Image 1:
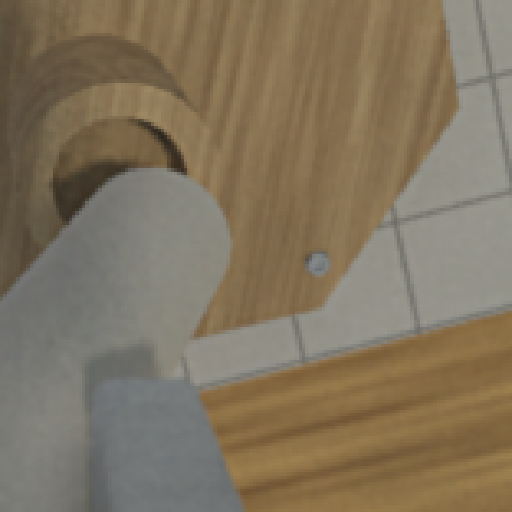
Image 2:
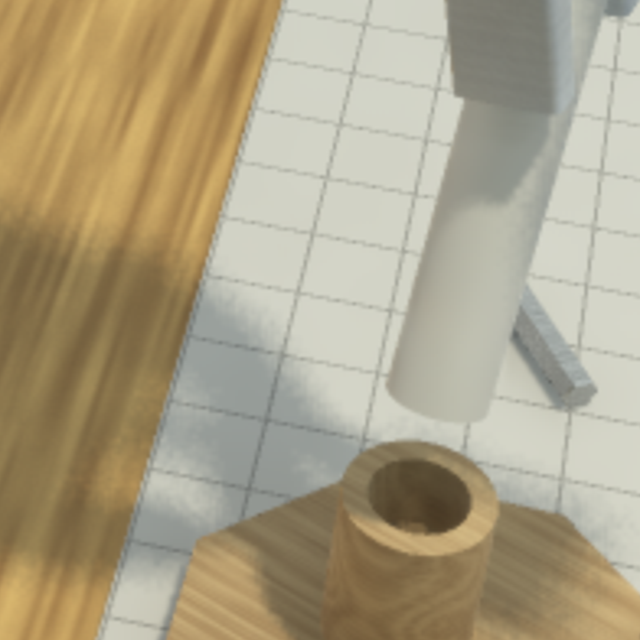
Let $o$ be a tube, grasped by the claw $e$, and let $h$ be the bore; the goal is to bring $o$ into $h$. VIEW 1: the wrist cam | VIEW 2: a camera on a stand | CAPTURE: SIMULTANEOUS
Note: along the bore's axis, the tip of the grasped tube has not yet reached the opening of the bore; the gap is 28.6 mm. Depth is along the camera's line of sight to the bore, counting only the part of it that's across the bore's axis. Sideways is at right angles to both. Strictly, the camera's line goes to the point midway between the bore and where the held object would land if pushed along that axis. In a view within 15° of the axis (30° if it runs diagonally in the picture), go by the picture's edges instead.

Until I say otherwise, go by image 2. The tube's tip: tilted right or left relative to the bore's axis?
left

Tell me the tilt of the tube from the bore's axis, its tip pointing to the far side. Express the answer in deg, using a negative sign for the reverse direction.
-19

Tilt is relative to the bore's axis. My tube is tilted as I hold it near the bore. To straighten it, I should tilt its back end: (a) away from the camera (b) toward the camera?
b

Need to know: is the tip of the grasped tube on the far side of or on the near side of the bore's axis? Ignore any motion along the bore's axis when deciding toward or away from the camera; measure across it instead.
near side

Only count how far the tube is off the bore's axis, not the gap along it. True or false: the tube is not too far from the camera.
True

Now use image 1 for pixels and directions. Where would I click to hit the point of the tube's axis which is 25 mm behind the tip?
[110, 305]

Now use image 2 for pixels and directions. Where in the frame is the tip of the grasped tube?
[437, 398]

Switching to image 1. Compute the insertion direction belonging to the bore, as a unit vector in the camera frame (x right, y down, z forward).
[0.00, -0.27, 0.96]

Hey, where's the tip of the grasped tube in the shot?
[155, 240]

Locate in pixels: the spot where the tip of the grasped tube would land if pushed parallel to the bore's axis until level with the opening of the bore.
[129, 180]

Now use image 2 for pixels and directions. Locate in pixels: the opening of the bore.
[419, 496]

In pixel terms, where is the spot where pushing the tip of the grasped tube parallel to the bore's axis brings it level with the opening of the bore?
[418, 502]

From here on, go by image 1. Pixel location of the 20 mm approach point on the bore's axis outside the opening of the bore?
[135, 223]

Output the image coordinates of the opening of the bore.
[119, 183]

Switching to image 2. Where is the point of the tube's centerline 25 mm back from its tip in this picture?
[469, 281]
